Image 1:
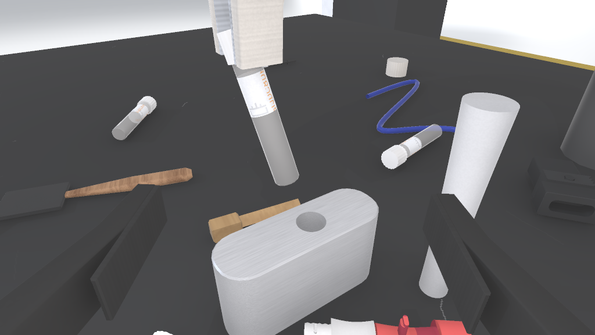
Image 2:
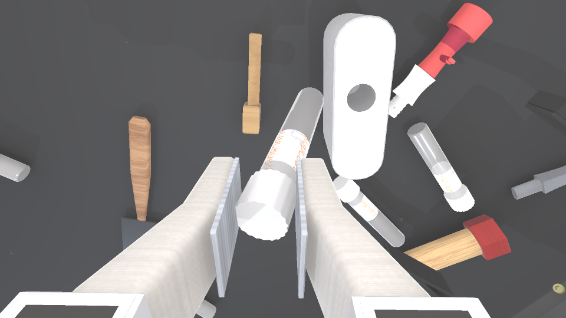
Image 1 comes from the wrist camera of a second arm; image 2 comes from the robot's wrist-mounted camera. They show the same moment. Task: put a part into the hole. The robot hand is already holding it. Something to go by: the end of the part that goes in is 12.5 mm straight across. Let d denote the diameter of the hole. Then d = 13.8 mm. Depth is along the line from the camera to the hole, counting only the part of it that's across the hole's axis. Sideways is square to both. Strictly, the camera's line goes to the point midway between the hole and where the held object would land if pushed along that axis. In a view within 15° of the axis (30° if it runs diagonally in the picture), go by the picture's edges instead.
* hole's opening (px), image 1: (311,221)
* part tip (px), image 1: (287,179)
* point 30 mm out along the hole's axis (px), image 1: (312,165)
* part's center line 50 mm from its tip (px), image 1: (253,82)
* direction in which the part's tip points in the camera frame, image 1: [0.29, 0.87, 0.41]
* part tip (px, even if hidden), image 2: (310,99)
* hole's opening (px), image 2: (361,98)
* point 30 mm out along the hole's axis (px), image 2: (378,119)
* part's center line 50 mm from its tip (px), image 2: (282,167)
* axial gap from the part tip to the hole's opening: 7.6 mm
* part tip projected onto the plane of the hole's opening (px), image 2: (309,94)
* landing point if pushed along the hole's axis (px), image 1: (287,192)
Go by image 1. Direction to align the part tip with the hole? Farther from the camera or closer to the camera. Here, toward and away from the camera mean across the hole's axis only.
closer
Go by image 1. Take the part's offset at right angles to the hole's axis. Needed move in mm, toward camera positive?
22.3 mm
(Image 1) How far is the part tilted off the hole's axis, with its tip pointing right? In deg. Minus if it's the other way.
16
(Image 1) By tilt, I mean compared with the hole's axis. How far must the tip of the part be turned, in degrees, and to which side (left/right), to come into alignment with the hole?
16 degrees, left
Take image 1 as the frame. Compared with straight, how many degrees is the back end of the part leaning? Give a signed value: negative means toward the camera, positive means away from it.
+7°
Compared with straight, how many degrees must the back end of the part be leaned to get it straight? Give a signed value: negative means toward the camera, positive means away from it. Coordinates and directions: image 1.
-7°
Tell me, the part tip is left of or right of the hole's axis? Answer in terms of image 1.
left
